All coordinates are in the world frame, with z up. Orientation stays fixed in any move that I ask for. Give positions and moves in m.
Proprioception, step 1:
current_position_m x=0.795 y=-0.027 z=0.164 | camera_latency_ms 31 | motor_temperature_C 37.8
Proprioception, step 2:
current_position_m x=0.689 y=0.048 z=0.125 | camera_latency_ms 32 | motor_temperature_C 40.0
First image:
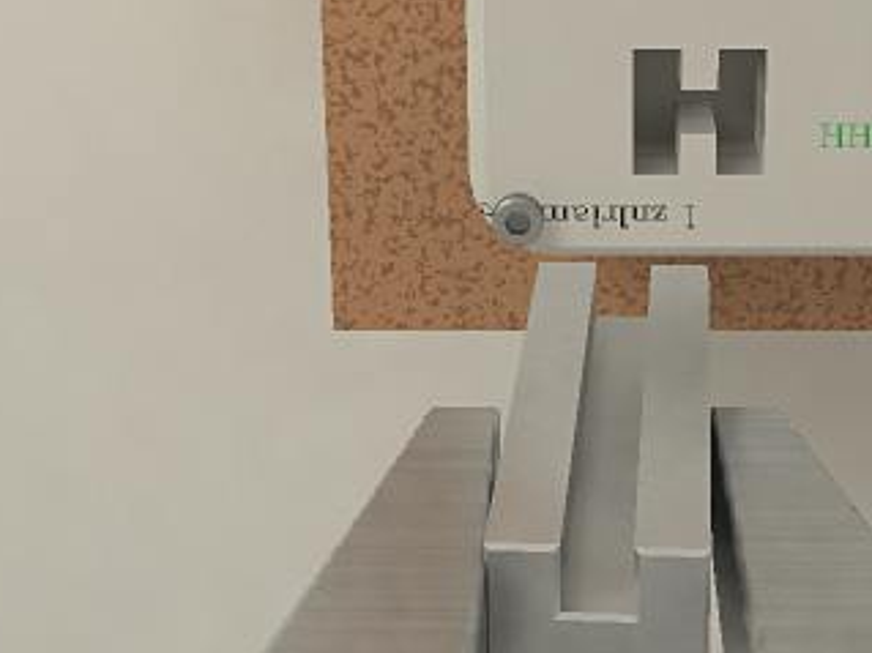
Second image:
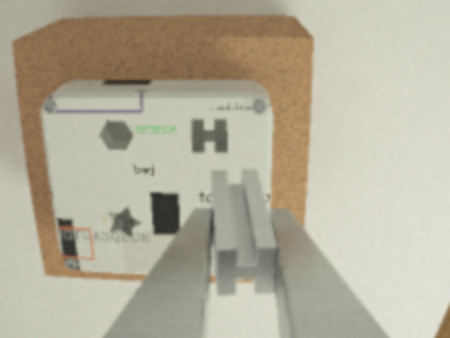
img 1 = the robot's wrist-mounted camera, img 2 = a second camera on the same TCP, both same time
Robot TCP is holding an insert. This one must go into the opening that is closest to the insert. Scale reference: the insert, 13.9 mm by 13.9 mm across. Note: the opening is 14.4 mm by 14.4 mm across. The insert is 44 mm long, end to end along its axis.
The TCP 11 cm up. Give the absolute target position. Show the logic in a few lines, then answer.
Now at x=0.689 y=0.048 z=0.125
Move by x=0.000 y=0.000 z=0.110
x: 0.689 + 0.000 = 0.689
y: 0.048 + 0.000 = 0.048
z: 0.125 + 0.110 = 0.235
Final answer: x=0.689 y=0.048 z=0.235
